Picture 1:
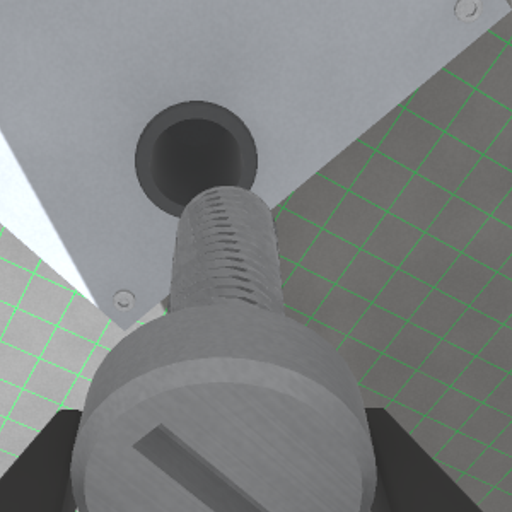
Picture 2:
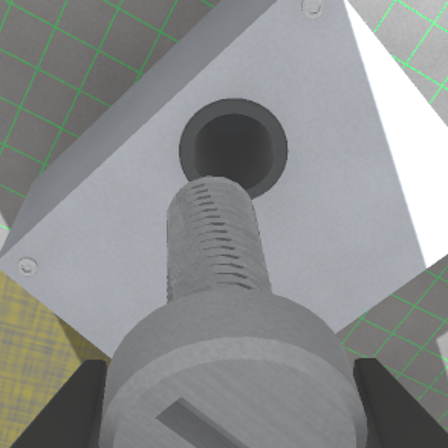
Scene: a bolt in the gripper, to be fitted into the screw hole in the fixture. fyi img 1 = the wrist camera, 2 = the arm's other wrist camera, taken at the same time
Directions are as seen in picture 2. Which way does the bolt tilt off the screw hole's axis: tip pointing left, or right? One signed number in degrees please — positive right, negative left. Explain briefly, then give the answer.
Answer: Tip at (211, 215)
50 mm back along its center line: (228, 390)
If it were straight, that would be at (213, 390)
The difference has a component of 15.4 px right
At about 8.05 px/mm, that's 15.4 / 8.05 = 1.9 mm
Its tail end leans asin(1.9 / 50) = 2° that way, so its tip points left
Final answer: -2
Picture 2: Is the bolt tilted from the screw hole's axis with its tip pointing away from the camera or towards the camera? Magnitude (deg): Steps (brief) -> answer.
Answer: Tip at (211, 215)
50 mm back along its center line: (228, 390)
If it were straight, that would be at (213, 390)
The difference has a component of 0.3 px away from the camera
At about 6.31 px/mm, that's 0.3 / 6.31 = 0.0 mm
Its tail end leans asin(0.0 / 50) = 0° that way
Final answer: 0 degrees
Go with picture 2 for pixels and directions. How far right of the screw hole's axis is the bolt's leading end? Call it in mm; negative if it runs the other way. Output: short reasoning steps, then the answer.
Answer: Tip at (211, 215), screw hole at (233, 153)
Gap along the axis ≈ 29.6 mm
Pushed straight in, it lands at (210, 154)
Its miss has a component of 22.9 px left
Scale that way ≈ 4.74 px/mm
Offset = 22.9 / 4.74 = 4.8 mm
Final answer: -4.8
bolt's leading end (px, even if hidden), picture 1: (227, 230)
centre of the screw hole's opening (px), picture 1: (196, 164)
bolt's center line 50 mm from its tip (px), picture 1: (223, 422)
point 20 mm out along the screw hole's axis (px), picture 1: (196, 206)
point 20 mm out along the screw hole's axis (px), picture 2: (236, 192)
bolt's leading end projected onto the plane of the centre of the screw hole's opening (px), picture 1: (222, 164)
